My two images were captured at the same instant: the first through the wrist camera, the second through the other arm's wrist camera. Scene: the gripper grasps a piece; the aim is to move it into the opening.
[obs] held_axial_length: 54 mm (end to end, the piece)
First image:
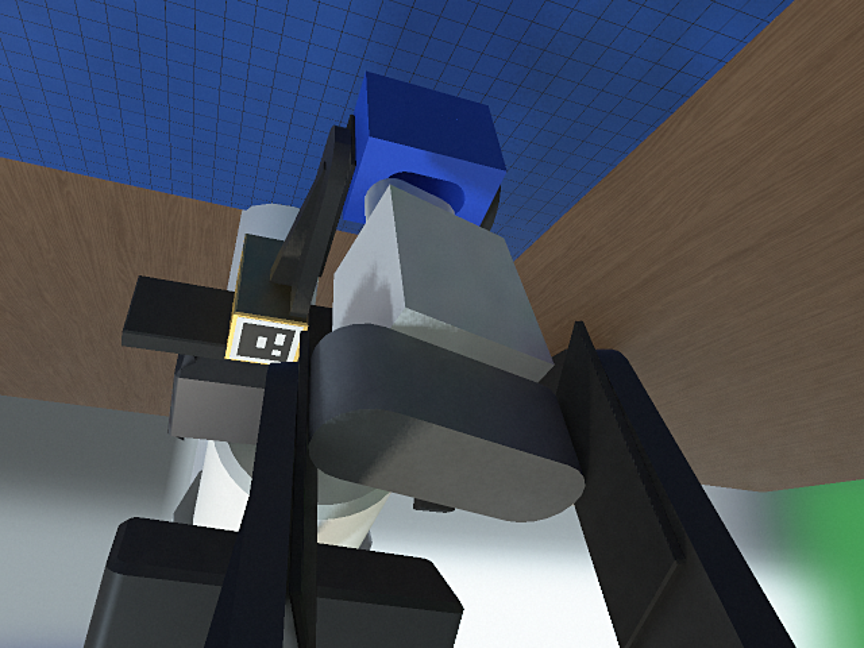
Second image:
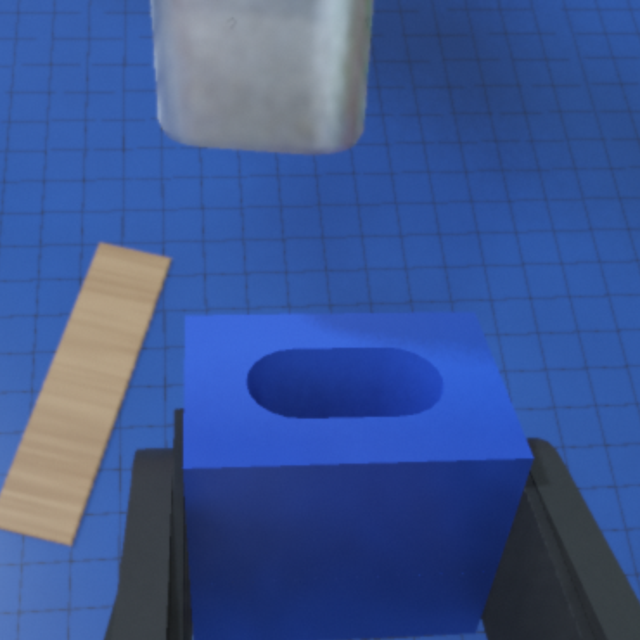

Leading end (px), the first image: [410, 208]
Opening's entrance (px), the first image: [423, 195]
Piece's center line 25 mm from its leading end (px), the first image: [426, 302]
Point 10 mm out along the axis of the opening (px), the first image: [427, 227]
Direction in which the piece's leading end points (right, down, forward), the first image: [-0.12, -0.66, 0.74]
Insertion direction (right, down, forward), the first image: [-0.09, -0.74, 0.67]
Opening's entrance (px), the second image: [345, 381]
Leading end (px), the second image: [261, 133]
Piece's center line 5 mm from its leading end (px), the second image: [261, 68]
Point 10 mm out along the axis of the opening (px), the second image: [356, 285]
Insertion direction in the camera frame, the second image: [-0.04, 0.74, 0.68]
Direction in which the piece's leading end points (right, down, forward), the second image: [-0.03, 0.80, 0.59]
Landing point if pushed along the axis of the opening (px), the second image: [257, 318]
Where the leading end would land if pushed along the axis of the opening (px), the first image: [403, 147]
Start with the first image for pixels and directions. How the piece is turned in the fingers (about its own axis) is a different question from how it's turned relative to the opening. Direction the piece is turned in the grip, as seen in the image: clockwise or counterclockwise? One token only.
clockwise
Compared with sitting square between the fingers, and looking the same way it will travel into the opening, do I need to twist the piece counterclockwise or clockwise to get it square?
counterclockwise
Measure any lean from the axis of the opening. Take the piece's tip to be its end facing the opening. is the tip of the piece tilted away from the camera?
yes
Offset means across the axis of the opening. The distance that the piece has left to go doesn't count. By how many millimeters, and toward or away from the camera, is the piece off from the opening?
11.5 mm toward the camera.
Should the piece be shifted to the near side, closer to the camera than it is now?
No
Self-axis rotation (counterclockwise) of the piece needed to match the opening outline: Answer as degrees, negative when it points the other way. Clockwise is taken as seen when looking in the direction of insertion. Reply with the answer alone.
13
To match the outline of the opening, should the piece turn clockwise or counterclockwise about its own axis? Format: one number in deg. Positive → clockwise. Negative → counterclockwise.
-13
